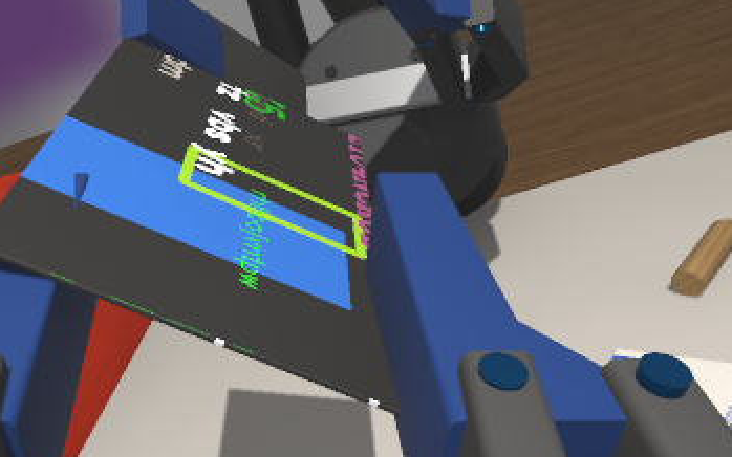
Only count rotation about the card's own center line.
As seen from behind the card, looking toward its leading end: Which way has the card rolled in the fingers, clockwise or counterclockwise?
Clockwise
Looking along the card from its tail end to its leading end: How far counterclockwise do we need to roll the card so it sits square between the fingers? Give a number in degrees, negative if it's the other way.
23
